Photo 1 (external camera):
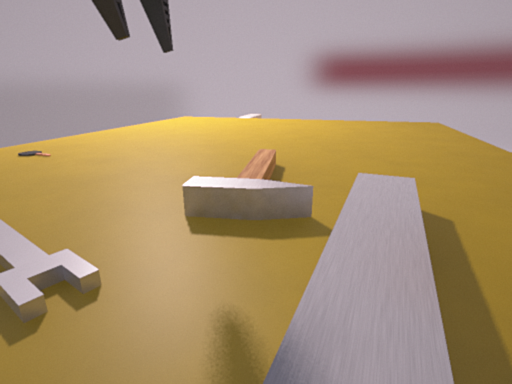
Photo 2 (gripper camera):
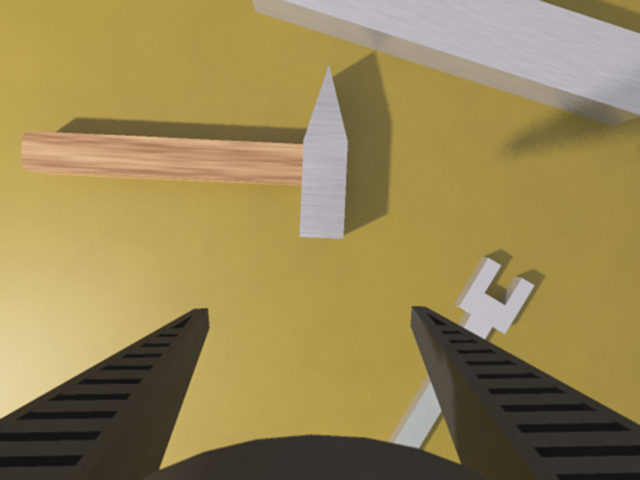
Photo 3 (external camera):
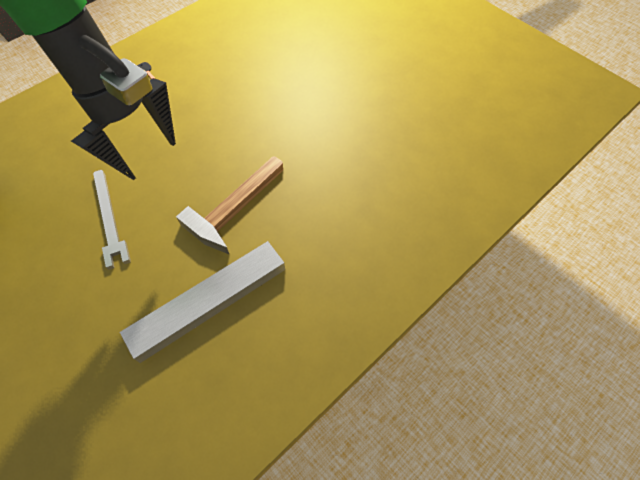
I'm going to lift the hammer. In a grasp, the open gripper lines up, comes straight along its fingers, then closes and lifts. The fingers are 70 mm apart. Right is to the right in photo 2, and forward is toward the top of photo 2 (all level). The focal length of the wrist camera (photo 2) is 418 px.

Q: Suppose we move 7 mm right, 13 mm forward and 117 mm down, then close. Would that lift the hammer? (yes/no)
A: no
